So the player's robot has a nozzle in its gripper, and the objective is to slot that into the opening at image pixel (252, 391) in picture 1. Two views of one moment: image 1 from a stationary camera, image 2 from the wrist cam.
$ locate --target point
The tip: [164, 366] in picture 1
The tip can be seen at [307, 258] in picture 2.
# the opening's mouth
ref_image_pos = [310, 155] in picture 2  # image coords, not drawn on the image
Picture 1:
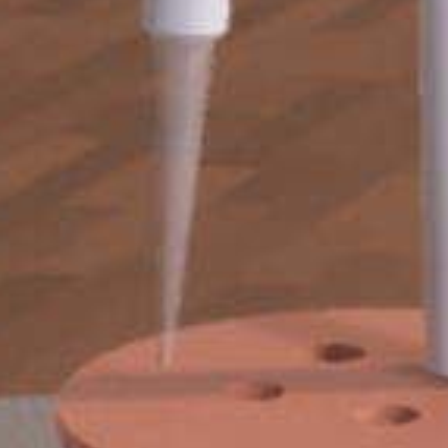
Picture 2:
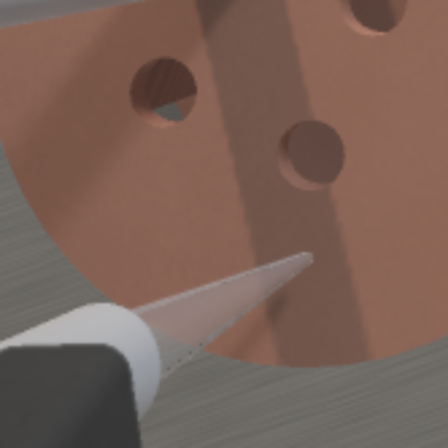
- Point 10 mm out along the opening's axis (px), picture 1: [250, 295]
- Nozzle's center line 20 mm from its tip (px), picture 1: [175, 173]
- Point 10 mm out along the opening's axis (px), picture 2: [268, 179]
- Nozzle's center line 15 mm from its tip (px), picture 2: [234, 297]
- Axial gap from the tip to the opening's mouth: 2.5 mm
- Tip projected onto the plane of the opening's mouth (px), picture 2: [316, 250]
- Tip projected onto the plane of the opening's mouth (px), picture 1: [165, 389]

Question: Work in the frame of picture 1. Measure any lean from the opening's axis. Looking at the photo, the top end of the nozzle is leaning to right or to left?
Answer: right

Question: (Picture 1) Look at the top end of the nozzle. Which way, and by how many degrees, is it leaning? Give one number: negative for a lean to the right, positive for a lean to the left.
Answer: -4.8°

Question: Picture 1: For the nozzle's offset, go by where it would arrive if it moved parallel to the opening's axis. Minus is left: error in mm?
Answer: -8.9 mm

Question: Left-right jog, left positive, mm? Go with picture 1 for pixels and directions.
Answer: -8.9 mm

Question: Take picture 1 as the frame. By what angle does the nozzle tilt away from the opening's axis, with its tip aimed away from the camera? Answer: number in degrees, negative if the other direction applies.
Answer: -0.4

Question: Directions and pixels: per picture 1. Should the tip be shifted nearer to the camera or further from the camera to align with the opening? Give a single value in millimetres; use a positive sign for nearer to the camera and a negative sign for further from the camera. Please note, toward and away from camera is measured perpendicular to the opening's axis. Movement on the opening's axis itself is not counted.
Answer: +1.1

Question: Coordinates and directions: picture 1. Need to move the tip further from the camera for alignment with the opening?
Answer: No

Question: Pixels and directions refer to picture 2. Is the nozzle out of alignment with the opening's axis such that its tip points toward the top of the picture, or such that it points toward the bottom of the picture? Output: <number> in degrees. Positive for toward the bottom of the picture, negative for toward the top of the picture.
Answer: +4.6

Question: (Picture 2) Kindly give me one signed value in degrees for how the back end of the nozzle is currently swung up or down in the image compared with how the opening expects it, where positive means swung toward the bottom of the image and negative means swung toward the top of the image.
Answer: -4.6°
